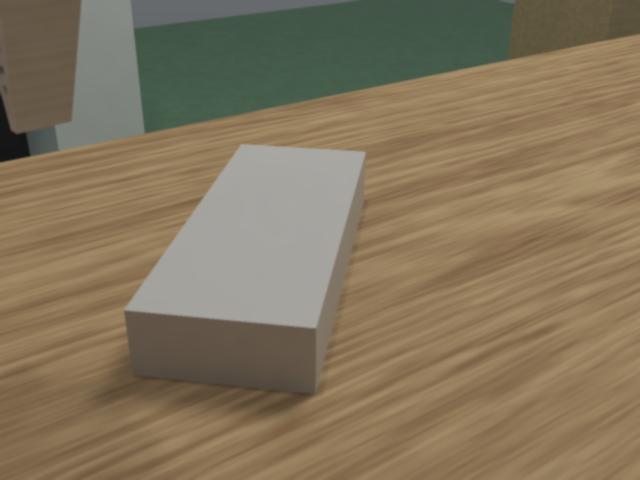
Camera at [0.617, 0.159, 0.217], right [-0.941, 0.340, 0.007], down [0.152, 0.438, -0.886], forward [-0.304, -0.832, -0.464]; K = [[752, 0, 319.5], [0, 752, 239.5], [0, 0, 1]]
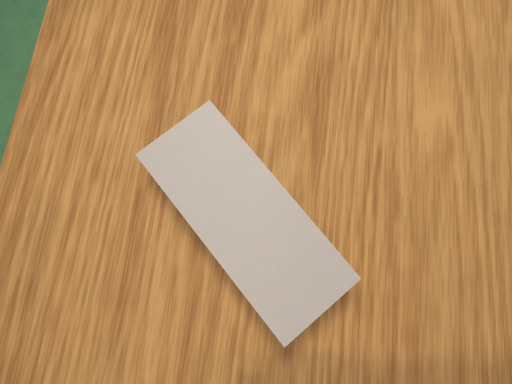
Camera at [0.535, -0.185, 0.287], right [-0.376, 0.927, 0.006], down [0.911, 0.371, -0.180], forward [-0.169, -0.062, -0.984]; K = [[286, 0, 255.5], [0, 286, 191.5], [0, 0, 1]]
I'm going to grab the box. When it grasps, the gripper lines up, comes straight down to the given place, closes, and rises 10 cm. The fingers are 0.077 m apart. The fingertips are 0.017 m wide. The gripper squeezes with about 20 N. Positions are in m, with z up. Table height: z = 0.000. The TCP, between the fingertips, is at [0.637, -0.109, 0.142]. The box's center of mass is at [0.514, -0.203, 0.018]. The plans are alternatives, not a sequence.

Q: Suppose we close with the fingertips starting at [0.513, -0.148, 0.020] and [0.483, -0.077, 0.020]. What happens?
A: A finger hits the box on the way in.

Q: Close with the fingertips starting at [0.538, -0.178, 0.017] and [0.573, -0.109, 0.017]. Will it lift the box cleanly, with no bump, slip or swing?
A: No

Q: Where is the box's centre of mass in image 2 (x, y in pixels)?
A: [244, 216]
